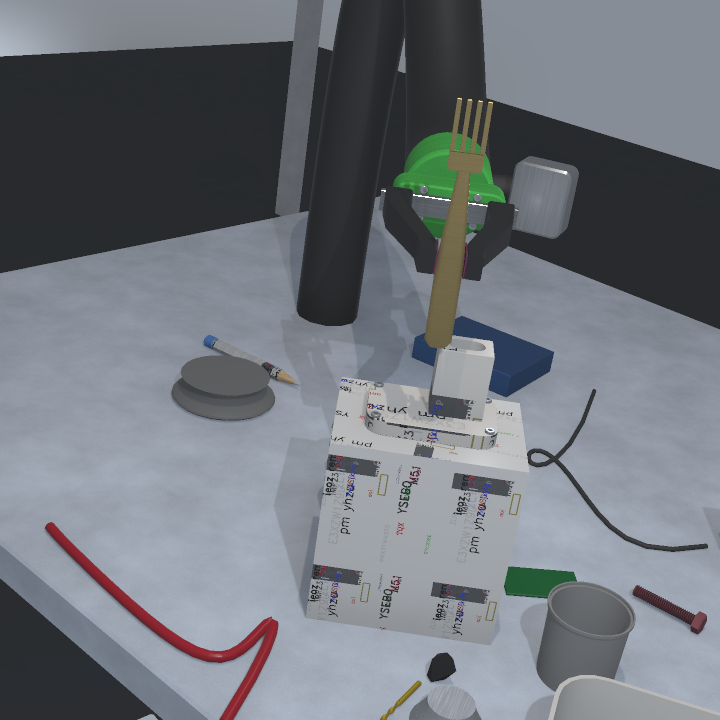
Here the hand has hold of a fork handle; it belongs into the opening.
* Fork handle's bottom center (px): x=436, y=346
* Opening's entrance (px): x=466, y=344
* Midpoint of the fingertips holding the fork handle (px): x=450, y=264
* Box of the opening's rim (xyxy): [448, 338, 485, 351]
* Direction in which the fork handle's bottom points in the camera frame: [-0.11, 0.90, 0.42]
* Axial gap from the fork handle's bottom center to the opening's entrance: 8 mm
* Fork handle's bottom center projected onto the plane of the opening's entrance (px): x=434, y=358

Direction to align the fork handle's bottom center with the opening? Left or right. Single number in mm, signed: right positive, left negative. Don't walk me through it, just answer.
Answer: 17

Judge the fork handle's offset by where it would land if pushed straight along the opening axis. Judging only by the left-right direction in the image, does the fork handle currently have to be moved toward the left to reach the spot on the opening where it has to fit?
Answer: No

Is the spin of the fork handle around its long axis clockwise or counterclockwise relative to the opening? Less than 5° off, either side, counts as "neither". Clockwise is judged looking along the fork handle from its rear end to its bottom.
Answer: neither

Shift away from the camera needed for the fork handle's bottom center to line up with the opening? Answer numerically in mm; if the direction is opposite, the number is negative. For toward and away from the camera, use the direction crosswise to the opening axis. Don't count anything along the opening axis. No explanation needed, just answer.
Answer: 28

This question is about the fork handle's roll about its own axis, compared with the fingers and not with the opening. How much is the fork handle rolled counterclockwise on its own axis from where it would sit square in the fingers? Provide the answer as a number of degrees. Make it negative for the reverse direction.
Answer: 0

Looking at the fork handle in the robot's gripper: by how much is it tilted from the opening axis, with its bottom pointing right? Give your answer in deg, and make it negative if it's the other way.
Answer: 1

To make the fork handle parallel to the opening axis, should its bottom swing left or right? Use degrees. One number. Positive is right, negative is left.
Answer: -1

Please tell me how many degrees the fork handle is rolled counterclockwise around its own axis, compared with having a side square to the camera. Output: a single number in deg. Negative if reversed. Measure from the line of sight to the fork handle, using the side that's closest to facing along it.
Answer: 3
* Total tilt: 1°
